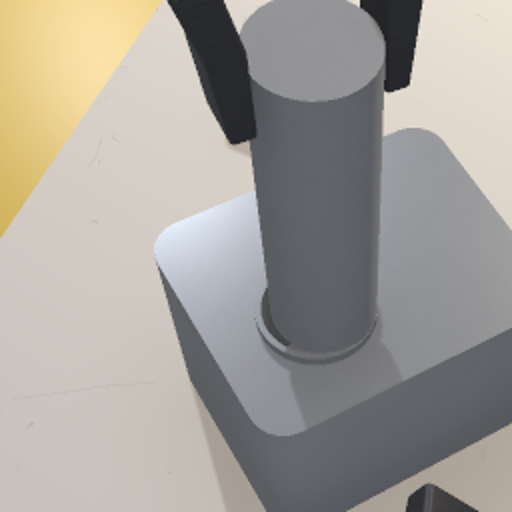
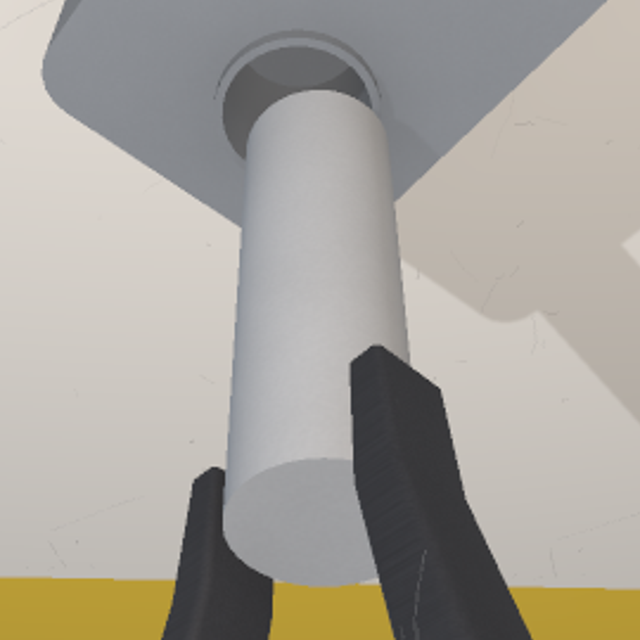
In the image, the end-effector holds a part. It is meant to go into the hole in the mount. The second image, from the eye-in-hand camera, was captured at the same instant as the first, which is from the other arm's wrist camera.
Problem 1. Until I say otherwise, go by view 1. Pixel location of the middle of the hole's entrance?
(316, 306)

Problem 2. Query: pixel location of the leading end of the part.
(324, 306)

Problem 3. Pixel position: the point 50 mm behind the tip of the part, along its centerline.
(317, 173)

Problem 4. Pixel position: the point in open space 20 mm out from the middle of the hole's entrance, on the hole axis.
(312, 259)

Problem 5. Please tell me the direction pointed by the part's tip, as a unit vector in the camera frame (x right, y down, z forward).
[-0.10, 0.46, 0.88]

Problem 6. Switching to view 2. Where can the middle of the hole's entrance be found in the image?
(296, 116)

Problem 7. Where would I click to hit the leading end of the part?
(317, 154)

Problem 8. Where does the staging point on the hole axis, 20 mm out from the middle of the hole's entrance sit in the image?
(294, 178)

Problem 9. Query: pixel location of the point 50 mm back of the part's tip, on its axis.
(320, 342)

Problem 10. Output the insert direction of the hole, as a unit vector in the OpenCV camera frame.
[0.05, -0.70, 0.71]

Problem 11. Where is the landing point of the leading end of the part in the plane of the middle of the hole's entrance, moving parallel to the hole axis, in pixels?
(317, 133)

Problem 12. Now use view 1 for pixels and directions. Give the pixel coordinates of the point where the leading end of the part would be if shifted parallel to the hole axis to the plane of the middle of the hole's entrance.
(325, 322)

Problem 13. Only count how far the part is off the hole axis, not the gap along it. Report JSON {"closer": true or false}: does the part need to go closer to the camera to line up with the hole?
{"closer": false}

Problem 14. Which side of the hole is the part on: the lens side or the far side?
the lens side

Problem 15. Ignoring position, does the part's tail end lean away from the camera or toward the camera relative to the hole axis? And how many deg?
toward, 1°
